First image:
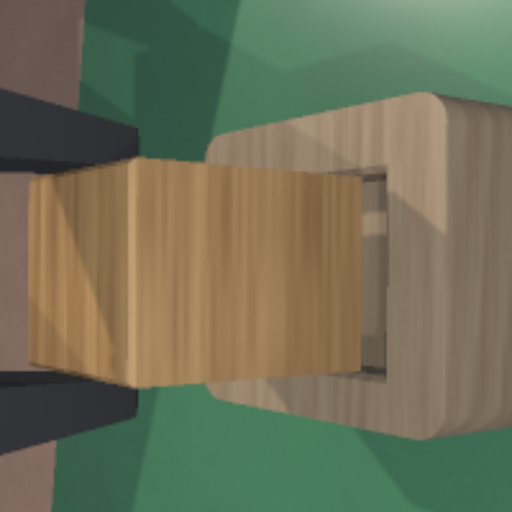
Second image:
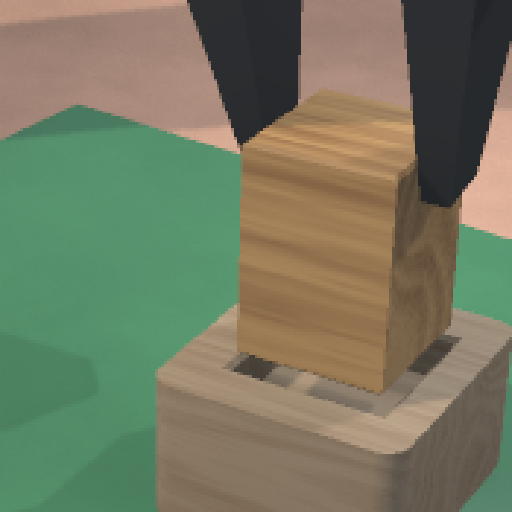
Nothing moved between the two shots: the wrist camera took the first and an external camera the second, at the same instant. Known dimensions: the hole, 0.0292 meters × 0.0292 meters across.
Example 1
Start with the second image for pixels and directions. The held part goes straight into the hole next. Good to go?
Yes. It's lined up and straight, so slide it straight in.
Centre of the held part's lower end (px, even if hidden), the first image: (295, 273)
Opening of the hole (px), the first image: (306, 273)
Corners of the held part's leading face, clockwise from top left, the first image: (239, 196), (362, 182), (360, 365), (238, 350)
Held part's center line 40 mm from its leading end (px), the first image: (73, 272)
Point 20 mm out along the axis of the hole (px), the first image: (206, 273)
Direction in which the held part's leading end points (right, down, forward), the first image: [0.86, 0.00, 0.50]
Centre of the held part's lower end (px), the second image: (344, 340)
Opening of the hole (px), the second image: (343, 353)
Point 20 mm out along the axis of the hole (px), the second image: (349, 252)
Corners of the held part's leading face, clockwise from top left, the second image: (242, 353), (312, 292), (445, 328), (379, 394)
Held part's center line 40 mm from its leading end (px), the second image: (357, 130)
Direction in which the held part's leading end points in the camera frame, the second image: [0.02, 0.86, 0.51]
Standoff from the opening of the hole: 2.5 mm
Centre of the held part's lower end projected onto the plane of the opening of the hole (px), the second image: (343, 353)
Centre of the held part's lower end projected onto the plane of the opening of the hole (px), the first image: (306, 273)
